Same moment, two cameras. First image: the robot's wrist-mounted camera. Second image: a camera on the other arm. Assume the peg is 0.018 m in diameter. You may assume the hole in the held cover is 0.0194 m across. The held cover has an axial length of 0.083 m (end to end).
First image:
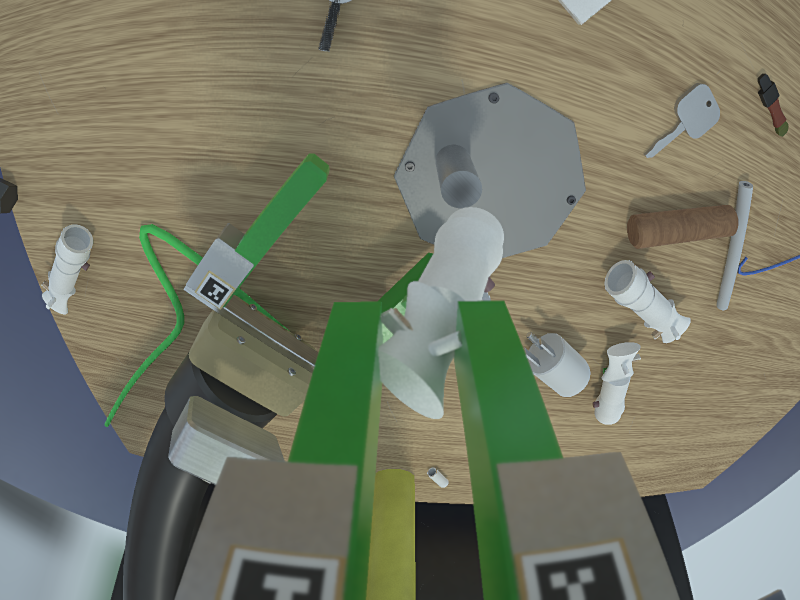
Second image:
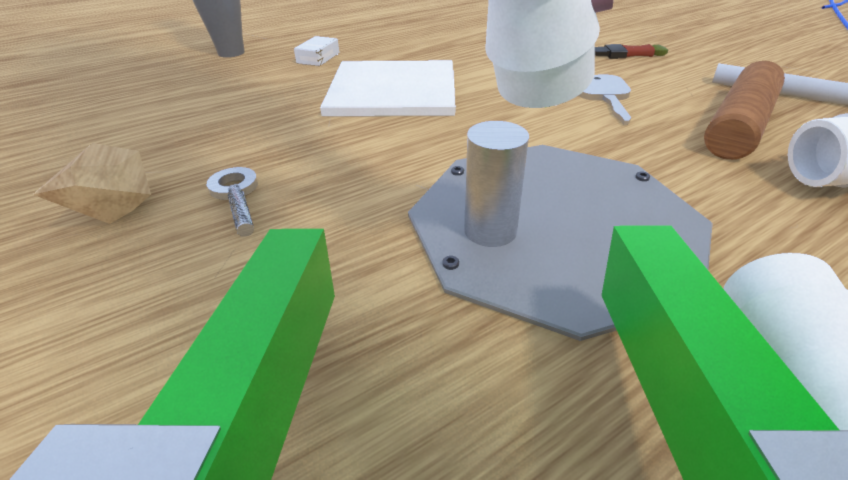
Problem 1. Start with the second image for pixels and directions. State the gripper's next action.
Tilt the held cover's tail end 11.9° to the right and 15.6° further from the camera, pivoting on its leading end. Move the held cover 11 mm to the left and 4 mm further from the camera. Then slide it straight on.
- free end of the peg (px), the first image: (461, 190)
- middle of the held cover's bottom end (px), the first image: (474, 234)
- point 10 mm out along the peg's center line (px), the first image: (464, 200)
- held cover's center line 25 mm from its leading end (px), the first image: (460, 267)
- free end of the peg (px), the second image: (498, 134)
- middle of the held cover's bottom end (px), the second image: (544, 77)
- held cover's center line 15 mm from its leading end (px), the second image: (539, 24)
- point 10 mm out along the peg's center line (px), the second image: (500, 102)
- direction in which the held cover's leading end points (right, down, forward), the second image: [0.26, 0.60, 0.76]
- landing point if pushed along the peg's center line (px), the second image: (535, 143)
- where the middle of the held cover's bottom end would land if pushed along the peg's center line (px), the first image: (468, 212)
